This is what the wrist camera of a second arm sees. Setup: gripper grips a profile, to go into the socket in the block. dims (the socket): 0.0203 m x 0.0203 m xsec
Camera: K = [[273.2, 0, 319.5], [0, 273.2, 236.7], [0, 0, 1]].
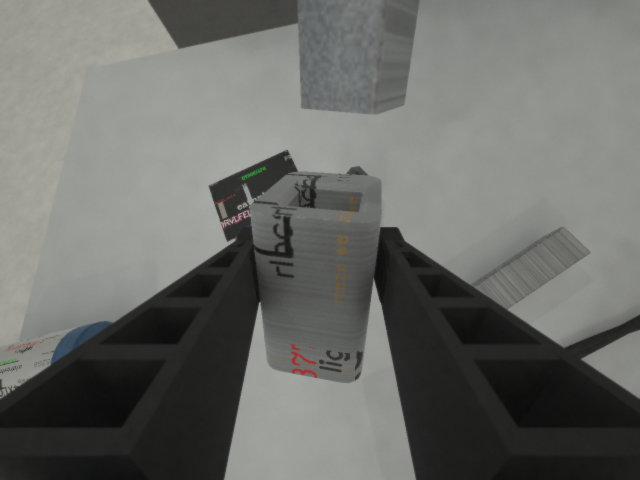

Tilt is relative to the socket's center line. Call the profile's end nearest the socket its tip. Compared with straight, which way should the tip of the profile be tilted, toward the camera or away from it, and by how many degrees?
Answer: Toward the camera, 5°
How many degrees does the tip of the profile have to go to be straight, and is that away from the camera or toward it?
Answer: 5°, toward the camera
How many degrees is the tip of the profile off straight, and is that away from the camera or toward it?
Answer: 5°, away from the camera
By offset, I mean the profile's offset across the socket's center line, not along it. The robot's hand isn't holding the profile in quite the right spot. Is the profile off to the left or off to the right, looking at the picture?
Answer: It's off to the right.
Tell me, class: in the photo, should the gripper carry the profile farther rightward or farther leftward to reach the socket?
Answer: It should carry it farther leftward.
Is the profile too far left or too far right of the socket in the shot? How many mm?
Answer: Right, 6.5 mm
